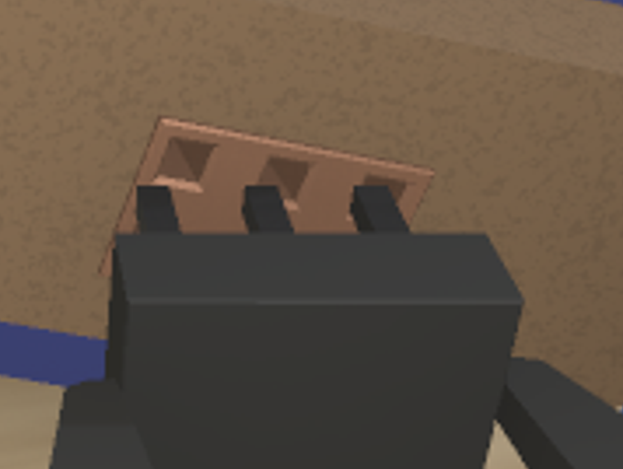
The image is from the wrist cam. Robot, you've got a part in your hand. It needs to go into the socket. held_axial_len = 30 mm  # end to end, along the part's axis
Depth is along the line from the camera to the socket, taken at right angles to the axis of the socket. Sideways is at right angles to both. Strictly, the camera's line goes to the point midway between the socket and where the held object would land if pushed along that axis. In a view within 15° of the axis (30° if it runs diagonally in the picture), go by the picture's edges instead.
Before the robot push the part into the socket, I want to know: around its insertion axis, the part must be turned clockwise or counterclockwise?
Clockwise

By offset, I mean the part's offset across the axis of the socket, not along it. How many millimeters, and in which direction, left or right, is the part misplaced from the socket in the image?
2.1 mm, left

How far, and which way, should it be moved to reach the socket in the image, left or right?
2.1 mm right

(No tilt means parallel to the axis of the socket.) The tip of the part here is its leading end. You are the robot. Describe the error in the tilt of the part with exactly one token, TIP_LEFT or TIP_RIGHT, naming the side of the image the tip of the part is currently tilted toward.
TIP_RIGHT

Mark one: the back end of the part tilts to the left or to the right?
left
